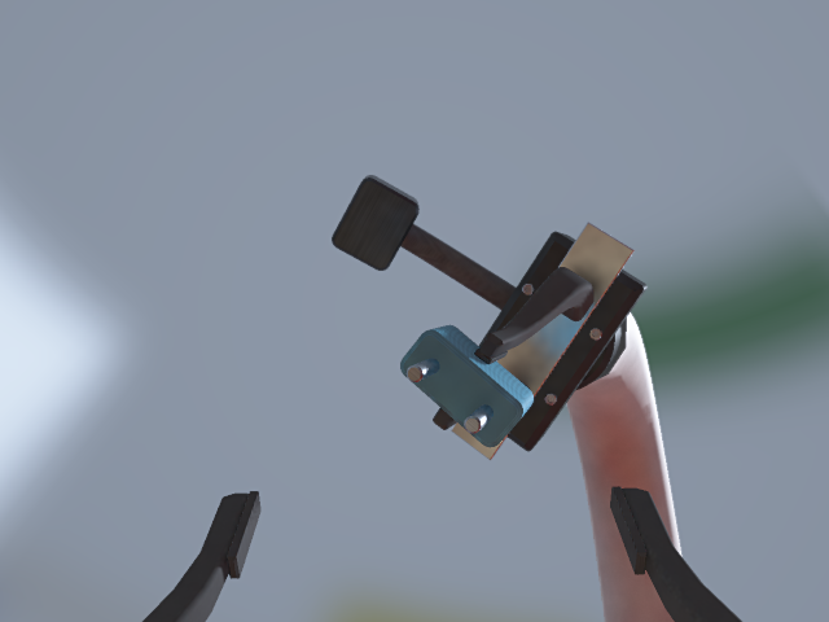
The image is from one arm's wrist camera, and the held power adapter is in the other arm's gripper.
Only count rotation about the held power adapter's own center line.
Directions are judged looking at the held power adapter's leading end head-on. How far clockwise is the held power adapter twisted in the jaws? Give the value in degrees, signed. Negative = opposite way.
6
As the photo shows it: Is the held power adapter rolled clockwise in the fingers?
Yes
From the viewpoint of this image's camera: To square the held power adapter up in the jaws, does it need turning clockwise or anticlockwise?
Anticlockwise
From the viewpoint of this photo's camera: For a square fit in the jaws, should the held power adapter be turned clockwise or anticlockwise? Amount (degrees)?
Anticlockwise, 6 degrees
